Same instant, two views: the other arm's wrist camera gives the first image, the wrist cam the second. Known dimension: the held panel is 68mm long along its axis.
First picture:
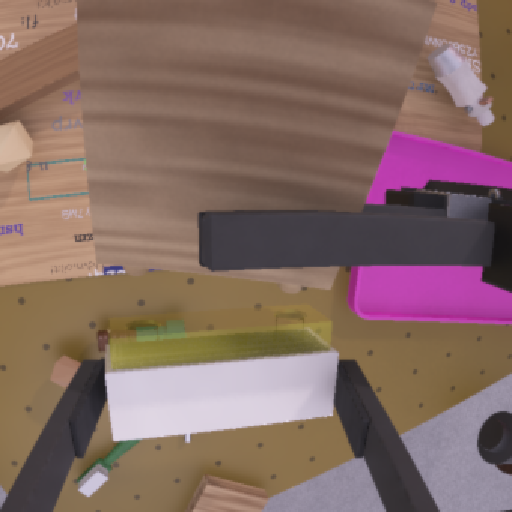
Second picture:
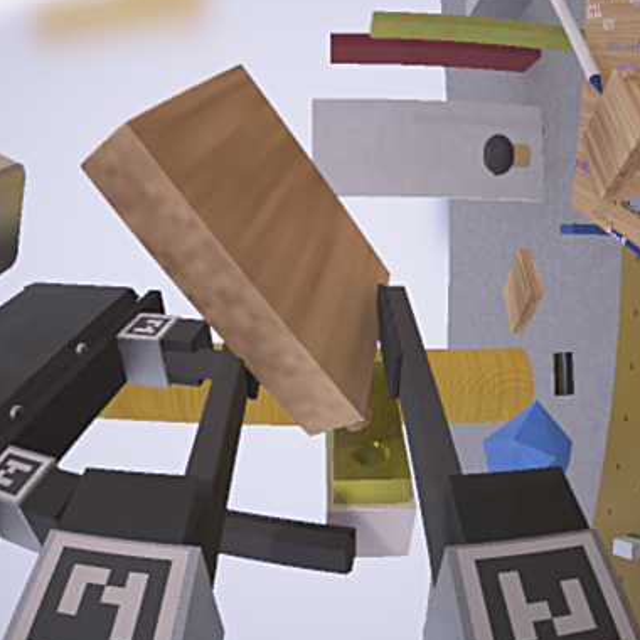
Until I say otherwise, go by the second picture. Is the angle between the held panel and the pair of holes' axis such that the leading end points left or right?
right
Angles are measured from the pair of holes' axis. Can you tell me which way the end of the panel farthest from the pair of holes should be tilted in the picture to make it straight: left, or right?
Right
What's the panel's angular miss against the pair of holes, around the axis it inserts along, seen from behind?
13.7 degrees clockwise
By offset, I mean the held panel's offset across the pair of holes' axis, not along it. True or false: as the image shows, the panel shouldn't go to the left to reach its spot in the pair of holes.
False
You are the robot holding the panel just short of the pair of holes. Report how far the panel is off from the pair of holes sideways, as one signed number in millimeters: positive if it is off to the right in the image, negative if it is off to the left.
+1.2 mm
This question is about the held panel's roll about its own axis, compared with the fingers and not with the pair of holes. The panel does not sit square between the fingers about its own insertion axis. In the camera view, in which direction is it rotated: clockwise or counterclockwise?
Clockwise
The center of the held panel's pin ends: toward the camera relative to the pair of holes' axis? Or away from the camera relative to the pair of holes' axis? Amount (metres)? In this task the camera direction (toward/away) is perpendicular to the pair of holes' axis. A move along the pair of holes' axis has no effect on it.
away, 0.0010 m
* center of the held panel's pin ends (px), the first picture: (213, 276)
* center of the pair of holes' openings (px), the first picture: (218, 319)
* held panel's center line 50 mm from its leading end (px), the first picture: (243, 62)
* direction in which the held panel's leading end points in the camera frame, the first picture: [-0.11, 0.56, 0.82]
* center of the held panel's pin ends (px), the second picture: (372, 364)
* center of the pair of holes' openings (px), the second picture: (364, 401)
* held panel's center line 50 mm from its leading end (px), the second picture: (231, 179)
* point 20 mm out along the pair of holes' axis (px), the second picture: (368, 325)
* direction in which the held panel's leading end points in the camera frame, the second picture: [0.57, 0.75, 0.34]
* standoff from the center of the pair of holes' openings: 0.0097 m
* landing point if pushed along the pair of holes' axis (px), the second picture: (370, 399)
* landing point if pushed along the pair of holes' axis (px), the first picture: (213, 317)
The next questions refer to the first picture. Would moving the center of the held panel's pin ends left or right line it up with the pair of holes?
right
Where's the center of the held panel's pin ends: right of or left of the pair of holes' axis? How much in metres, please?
left, 0.0011 m
